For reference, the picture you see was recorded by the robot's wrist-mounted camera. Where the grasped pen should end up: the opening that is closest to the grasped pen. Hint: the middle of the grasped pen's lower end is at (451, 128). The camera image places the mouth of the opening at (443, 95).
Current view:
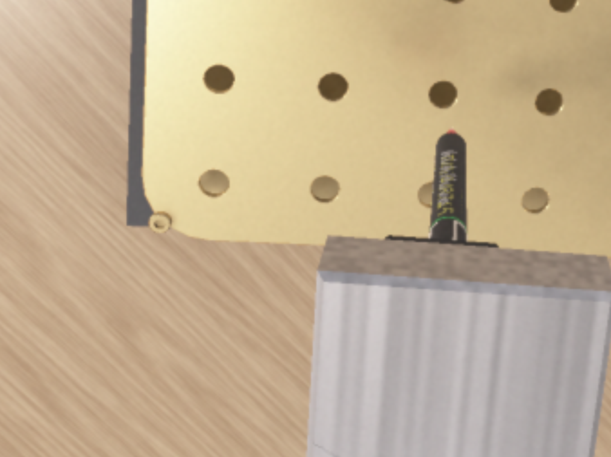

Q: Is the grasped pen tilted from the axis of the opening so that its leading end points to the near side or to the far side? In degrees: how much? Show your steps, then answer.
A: If it were straight, the grasped pen would be seen about 21° from end-on
It's seen about 20° from end-on
Its tail end leans 21 - 20 = 1° to the near side, so its leading end points to the far side
=> 1° to the far side
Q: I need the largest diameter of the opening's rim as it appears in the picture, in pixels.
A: 29
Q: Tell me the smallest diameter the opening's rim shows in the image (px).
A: 27
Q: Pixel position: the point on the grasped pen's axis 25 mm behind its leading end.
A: (450, 165)
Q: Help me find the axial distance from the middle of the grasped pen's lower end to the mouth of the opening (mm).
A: 27.1
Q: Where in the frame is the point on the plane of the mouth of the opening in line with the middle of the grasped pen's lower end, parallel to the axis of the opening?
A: (443, 95)
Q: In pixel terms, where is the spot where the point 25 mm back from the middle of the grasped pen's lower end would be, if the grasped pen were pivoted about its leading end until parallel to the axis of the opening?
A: (461, 166)
